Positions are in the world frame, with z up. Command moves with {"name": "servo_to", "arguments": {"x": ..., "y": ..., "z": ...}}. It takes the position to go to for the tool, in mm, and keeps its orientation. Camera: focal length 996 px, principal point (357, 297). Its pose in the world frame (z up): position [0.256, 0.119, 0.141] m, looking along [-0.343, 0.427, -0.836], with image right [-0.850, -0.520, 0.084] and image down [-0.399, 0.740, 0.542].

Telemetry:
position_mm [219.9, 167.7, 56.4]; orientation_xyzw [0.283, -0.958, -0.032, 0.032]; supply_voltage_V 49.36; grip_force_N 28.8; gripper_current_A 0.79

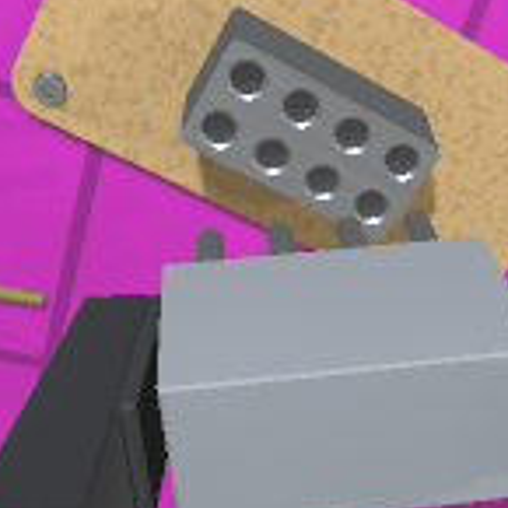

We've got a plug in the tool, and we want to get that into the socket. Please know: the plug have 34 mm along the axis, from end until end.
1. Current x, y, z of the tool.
[219.9, 167.7, 56.4]

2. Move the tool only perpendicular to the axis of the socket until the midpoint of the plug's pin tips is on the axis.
{"name": "servo_to", "arguments": {"x": 221.5, "y": 163.7, "z": 56.4}}
